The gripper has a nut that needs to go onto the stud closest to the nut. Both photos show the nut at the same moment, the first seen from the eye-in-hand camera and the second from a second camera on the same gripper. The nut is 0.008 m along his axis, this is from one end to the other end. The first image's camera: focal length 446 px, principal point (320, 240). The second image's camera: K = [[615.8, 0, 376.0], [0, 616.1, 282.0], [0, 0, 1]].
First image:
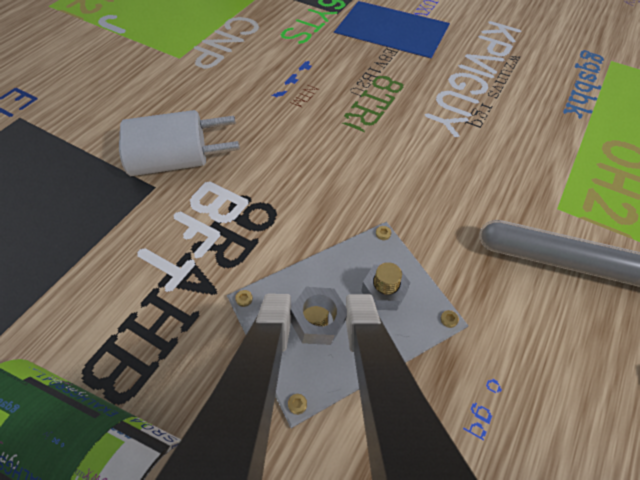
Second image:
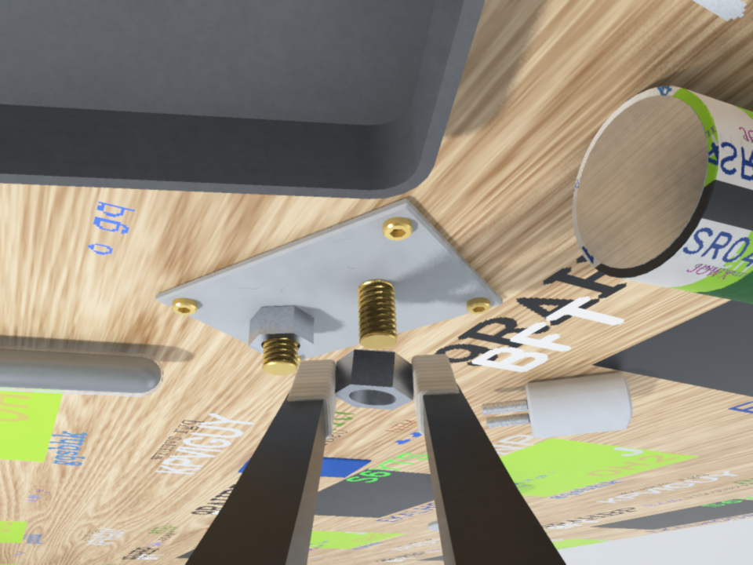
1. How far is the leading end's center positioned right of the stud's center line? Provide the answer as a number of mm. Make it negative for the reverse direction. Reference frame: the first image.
0.6

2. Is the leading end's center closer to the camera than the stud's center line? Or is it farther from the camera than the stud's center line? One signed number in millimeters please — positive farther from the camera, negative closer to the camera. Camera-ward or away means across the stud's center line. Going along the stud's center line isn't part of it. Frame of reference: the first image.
-8.2

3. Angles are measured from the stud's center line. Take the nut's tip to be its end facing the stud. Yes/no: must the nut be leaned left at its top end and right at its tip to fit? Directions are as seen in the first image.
yes

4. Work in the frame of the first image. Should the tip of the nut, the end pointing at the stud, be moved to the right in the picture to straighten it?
Yes

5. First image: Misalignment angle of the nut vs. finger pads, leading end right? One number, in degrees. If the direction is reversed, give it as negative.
-7

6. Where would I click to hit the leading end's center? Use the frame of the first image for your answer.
(316, 321)

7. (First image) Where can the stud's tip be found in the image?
(315, 309)

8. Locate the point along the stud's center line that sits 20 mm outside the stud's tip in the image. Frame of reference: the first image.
(314, 282)

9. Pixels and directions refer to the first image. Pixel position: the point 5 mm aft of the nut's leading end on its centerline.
(318, 314)

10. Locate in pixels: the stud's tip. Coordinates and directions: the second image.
(378, 342)

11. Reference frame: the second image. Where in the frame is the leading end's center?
(375, 363)

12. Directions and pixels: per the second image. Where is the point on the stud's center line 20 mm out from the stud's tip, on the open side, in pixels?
(381, 419)

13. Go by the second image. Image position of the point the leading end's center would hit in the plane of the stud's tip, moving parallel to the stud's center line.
(374, 328)

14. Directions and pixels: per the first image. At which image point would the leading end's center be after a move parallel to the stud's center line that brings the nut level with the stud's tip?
(316, 331)

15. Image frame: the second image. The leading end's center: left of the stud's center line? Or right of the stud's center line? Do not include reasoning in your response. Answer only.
left

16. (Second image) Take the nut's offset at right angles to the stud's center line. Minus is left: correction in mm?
0.8 mm

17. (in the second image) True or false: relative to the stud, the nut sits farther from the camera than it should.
False
